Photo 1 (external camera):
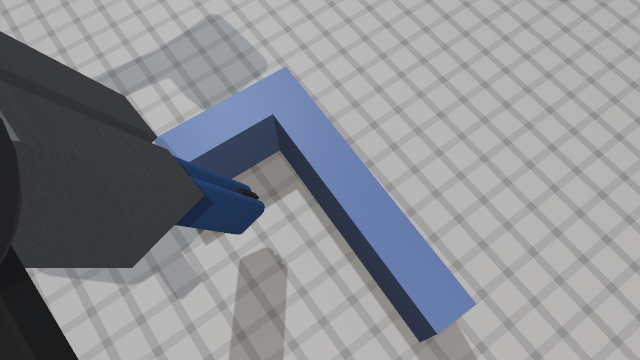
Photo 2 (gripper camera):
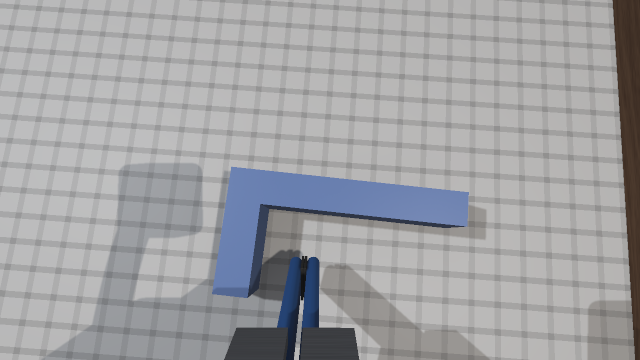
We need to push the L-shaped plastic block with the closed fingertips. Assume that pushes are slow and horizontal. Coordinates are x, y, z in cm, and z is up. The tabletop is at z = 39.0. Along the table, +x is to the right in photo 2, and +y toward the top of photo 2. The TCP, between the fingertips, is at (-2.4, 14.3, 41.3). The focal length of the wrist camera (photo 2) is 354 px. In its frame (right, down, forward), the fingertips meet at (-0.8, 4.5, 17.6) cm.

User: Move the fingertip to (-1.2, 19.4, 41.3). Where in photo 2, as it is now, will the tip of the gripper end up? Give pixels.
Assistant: (329, 169)

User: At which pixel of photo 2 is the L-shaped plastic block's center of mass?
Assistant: (317, 212)

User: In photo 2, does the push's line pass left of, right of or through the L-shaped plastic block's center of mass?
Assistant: Through it

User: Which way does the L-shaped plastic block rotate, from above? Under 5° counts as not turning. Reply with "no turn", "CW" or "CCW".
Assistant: no turn

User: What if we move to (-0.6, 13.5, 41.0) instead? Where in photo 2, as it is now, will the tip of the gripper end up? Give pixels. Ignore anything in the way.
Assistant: (341, 286)
